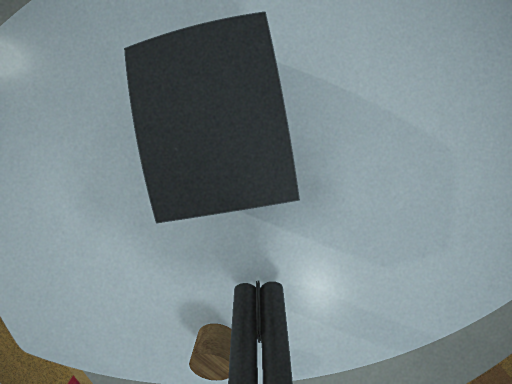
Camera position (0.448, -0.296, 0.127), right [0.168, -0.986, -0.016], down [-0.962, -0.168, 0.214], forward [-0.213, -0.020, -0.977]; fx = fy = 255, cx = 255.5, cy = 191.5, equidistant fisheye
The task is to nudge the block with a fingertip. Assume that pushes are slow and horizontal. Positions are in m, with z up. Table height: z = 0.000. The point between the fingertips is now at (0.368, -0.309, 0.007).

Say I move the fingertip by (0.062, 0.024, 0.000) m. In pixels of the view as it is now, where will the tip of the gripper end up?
(231, 170)

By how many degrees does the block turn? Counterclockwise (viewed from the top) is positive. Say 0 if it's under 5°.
0
